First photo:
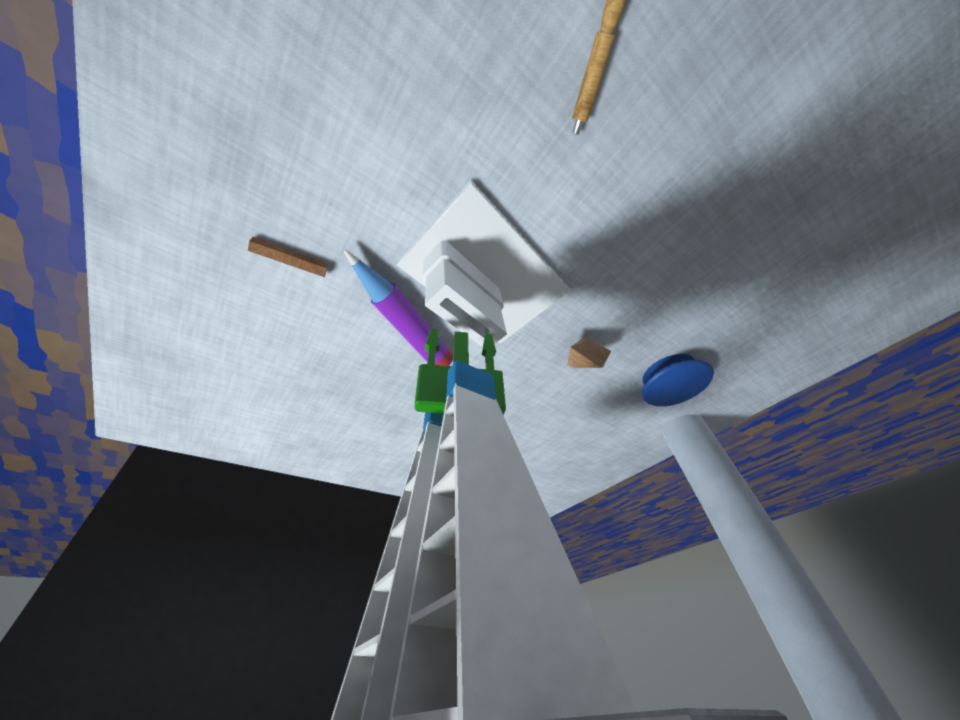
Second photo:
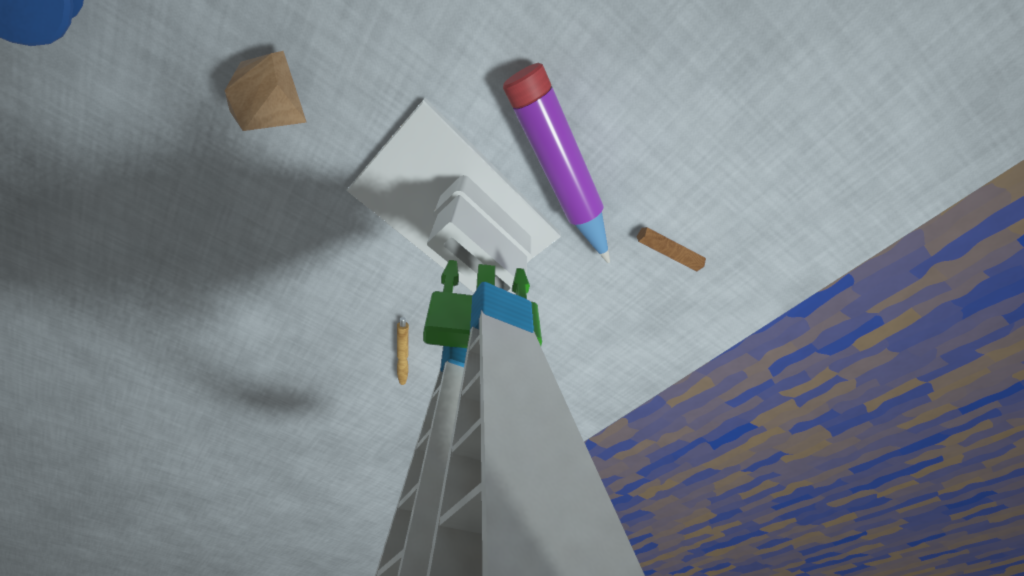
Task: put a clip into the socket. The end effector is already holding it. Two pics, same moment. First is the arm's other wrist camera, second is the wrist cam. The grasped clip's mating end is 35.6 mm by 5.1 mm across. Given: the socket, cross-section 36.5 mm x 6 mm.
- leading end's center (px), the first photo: (461, 334)
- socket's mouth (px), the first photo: (468, 320)
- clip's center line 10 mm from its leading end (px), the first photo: (460, 348)
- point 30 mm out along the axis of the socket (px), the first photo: (473, 359)
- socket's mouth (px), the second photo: (478, 267)
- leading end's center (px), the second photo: (486, 269)
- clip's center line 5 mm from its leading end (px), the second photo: (485, 275)
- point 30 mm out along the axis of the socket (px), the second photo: (469, 311)
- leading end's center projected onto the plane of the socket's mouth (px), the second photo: (487, 260)
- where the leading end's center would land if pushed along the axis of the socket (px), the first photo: (460, 326)

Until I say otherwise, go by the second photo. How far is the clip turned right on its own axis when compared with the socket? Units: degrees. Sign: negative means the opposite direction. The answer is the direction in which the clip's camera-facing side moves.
-37

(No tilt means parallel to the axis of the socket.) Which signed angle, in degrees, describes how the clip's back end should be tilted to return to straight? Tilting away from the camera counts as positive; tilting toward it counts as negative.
+4°

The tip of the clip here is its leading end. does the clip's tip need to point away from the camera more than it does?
no

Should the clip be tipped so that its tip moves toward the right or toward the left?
Its tip should move toward the right.

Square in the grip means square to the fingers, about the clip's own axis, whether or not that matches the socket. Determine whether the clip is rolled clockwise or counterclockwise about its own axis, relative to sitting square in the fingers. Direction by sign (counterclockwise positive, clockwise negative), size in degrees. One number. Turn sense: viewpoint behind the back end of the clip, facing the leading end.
22

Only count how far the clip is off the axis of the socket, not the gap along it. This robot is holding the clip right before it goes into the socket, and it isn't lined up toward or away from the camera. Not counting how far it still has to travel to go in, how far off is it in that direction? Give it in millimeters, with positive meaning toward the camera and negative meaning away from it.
+4.5 mm

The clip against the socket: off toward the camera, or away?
toward the camera

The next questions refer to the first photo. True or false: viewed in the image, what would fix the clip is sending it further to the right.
True

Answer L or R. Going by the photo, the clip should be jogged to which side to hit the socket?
R
